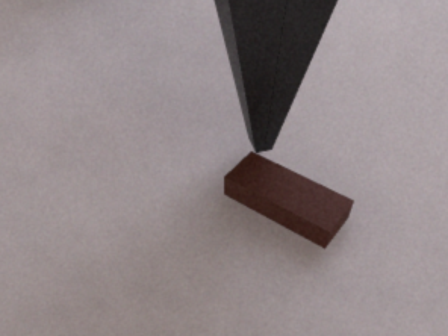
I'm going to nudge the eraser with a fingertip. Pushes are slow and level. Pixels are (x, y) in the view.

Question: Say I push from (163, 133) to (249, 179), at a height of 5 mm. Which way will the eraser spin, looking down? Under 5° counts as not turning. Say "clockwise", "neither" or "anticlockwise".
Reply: neither
